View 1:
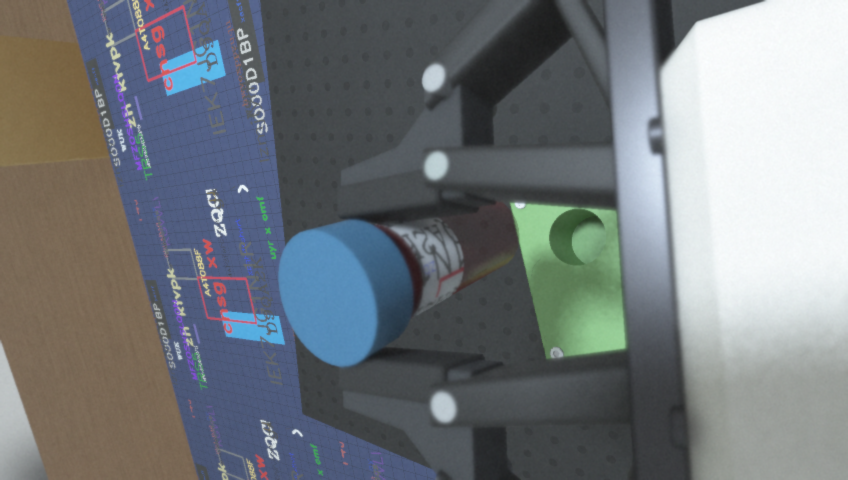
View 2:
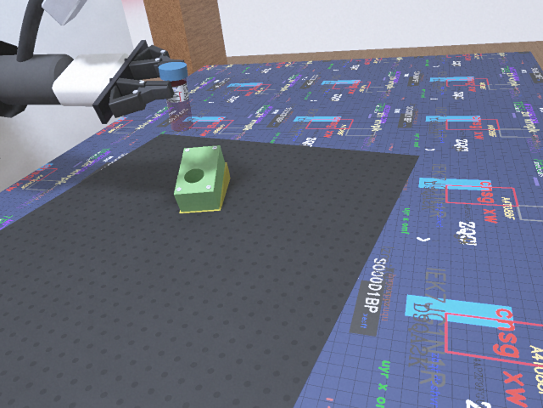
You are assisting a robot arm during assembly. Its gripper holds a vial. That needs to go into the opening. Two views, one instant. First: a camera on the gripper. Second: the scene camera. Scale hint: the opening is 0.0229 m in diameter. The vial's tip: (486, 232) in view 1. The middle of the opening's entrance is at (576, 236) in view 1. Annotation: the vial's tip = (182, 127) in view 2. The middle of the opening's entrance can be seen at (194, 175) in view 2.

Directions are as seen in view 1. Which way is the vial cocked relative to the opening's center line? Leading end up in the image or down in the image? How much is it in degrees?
16° up

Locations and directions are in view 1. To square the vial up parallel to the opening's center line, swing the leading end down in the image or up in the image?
down

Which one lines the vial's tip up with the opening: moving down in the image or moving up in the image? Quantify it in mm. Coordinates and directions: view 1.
3.5 mm up

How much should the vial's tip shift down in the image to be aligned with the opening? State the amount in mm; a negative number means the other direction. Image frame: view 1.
-3.5

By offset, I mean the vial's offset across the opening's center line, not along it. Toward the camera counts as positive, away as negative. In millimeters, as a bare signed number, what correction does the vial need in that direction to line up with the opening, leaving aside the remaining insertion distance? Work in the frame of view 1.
3.6

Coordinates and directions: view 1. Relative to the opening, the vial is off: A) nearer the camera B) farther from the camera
B
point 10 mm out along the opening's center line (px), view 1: (567, 235)
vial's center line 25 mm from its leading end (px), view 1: (437, 252)
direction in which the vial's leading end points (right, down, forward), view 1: [0.59, -0.21, 0.78]
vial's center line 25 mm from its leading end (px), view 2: (178, 103)
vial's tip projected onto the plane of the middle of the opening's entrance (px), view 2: (198, 174)
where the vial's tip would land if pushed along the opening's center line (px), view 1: (566, 244)

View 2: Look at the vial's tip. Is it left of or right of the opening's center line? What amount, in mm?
5.0 mm right

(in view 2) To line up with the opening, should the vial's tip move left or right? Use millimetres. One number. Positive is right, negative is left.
-5.0

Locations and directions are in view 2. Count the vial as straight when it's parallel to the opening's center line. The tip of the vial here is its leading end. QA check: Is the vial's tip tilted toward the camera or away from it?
The tip is tilted 13° toward the camera.

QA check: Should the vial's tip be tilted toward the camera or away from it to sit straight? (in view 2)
The tip should be tilted 13° away from the camera.

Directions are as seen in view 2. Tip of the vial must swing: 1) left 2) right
2

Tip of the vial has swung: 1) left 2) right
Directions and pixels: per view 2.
1
